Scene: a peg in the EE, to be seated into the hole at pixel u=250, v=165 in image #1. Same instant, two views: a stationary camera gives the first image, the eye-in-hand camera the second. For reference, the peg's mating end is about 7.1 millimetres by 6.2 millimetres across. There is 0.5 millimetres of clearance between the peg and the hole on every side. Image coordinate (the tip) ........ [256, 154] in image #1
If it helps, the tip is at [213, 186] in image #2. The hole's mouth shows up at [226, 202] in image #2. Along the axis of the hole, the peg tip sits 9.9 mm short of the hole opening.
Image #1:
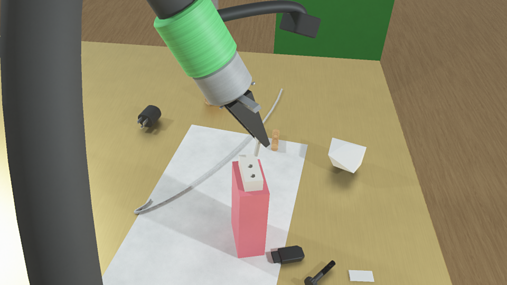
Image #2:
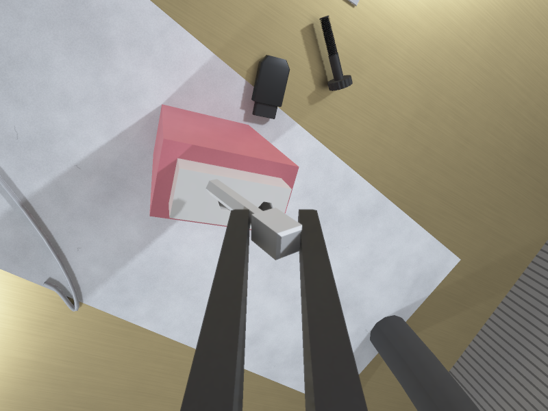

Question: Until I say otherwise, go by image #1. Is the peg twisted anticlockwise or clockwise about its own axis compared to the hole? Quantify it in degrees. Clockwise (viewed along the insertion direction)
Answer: anticlockwise, 15.2 degrees
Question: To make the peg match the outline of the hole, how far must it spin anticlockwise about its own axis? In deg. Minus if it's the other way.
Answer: -15.2
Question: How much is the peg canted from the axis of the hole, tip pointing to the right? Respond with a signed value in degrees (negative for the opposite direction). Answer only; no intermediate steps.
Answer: -4.8
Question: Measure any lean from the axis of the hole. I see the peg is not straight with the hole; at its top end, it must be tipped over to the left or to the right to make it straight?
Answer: It must be tipped to the left.
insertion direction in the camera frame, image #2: [-0.27, -0.36, 0.89]
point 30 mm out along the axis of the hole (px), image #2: [239, 230]
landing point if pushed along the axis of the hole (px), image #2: [210, 179]
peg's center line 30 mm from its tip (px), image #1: [259, 142]
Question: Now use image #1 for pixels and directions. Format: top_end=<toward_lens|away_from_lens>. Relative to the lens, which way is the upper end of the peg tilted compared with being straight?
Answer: top_end=toward_lens
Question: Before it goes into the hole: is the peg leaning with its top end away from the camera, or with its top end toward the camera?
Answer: toward
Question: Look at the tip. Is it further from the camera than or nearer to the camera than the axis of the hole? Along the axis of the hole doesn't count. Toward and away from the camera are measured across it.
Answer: further
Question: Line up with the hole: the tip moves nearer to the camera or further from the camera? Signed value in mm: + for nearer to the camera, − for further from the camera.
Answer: +12
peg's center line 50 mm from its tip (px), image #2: [286, 240]
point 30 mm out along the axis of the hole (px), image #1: [250, 147]
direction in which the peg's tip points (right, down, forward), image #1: [-0.11, 0.51, 0.85]
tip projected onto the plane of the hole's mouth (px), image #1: [256, 160]
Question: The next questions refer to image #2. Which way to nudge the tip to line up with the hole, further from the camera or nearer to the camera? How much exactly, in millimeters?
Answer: further, 13 mm
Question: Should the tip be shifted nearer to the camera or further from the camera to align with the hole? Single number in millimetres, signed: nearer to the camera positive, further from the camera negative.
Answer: -13
